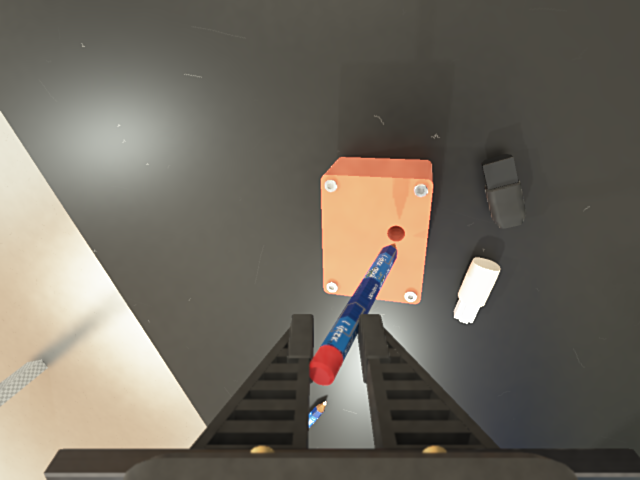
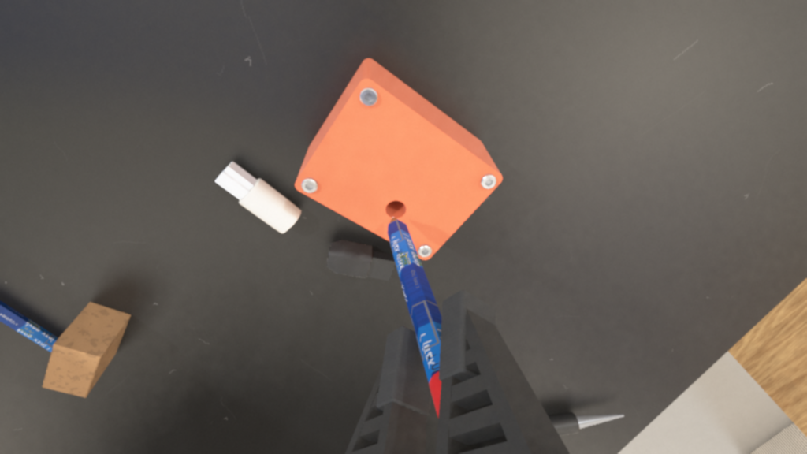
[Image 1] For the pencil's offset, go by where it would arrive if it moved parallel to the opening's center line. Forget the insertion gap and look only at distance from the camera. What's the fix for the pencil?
Move it toward the camera.
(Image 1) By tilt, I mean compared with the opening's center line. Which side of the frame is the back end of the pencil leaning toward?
Left
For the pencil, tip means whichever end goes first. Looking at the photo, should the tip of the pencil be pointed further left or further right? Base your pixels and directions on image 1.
It should be pointed further left.
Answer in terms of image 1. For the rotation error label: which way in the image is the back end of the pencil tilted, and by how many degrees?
Left, 9°
